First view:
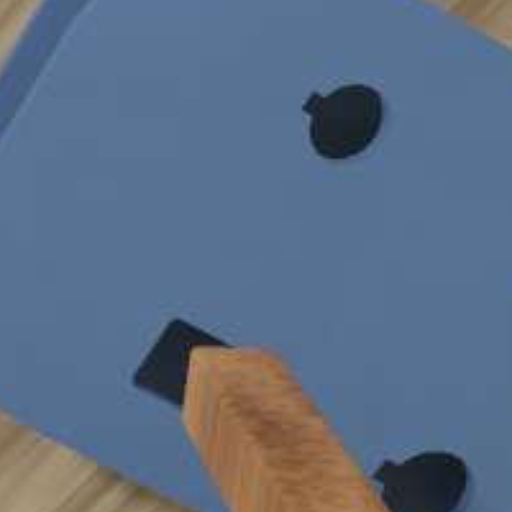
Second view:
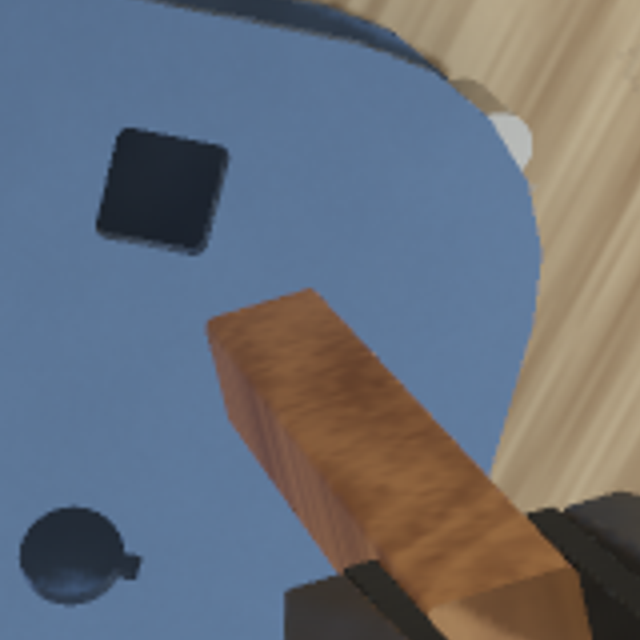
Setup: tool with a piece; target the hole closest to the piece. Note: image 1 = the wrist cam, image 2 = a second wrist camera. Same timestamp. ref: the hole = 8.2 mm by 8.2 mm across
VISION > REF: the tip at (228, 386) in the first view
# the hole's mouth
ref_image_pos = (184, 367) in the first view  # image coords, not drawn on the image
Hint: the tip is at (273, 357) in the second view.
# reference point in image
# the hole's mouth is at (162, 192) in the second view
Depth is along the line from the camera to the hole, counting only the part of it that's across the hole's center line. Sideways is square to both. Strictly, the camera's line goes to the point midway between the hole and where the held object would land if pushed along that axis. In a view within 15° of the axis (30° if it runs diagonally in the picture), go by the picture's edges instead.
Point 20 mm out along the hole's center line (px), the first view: (245, 444)
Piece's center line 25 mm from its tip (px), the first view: (303, 506)
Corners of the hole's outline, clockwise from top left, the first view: (174, 315), (240, 350), (194, 417), (128, 383)
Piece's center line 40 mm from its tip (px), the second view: (454, 580)
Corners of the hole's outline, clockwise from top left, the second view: (119, 125), (232, 148), (204, 258), (92, 236)
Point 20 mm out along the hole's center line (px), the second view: (204, 272)
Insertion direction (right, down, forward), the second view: [-0.06, -0.31, 0.95]
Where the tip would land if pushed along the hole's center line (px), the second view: (221, 263)
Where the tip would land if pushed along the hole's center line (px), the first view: (164, 308)
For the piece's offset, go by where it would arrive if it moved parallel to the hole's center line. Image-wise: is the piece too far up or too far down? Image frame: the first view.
Too far up
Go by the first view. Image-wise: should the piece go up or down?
Down
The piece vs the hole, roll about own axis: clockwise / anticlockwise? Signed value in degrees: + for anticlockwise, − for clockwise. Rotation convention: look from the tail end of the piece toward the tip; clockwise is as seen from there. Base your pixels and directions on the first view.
28
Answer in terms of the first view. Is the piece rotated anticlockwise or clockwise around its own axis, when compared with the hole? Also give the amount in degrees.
Anticlockwise, 28°
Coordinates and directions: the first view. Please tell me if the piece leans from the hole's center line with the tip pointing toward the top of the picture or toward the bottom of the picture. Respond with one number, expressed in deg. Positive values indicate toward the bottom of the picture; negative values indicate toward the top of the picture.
0
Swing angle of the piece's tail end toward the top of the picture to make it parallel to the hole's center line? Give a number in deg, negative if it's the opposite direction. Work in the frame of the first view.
0
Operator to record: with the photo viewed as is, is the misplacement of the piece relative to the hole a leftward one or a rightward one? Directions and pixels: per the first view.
Leftward
